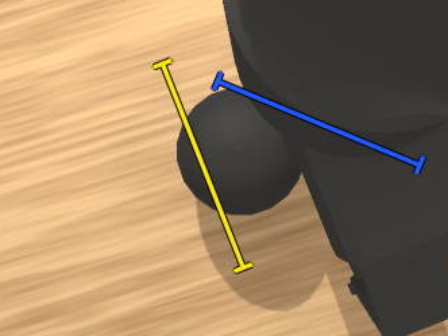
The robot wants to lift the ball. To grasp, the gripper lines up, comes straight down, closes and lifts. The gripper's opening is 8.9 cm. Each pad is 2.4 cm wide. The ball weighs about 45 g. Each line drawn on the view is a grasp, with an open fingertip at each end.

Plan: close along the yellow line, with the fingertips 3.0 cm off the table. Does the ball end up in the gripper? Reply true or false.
true
